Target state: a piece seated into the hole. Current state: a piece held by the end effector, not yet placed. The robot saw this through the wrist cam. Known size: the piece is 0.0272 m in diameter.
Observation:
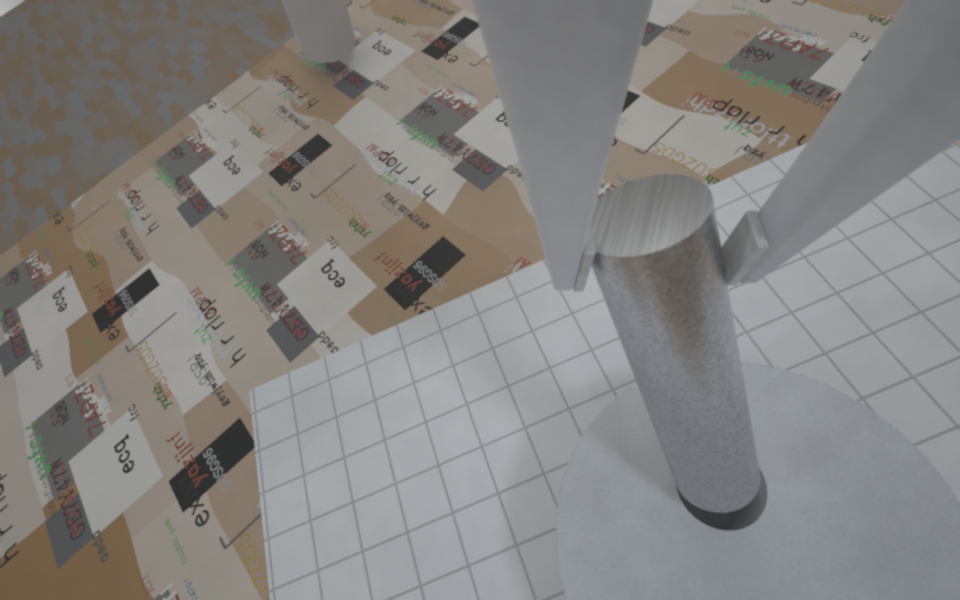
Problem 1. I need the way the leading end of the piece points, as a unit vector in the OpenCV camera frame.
[0.41, 0.69, 0.59]
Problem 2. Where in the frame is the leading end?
(715, 473)
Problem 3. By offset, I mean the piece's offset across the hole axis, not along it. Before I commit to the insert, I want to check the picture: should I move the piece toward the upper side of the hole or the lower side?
Move it toward the lower side in the picture.
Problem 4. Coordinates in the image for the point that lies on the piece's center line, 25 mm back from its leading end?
(704, 434)
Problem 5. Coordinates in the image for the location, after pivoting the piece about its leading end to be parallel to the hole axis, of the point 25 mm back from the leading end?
(728, 458)
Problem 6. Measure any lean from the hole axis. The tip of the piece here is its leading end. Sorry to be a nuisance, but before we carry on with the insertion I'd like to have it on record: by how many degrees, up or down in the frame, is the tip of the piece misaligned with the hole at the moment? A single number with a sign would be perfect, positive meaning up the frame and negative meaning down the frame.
-18°
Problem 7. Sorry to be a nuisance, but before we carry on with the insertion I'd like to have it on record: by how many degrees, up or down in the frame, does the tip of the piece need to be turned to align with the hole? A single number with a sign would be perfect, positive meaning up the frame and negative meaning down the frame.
+18°
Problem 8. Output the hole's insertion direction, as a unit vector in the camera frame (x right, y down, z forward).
[0.24, 0.47, 0.85]
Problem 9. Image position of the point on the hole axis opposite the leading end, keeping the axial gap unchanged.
(724, 480)
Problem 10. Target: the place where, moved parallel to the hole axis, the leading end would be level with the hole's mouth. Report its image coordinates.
(710, 477)
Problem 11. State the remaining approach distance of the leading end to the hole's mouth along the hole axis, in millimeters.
Hard to tell from nearly end-on: probably 3 to 25 mm. A look from the side would help.
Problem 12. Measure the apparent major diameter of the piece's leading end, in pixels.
88
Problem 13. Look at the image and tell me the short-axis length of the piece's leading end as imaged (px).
73
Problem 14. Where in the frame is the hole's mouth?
(720, 484)
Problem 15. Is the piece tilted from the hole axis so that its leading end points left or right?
Right
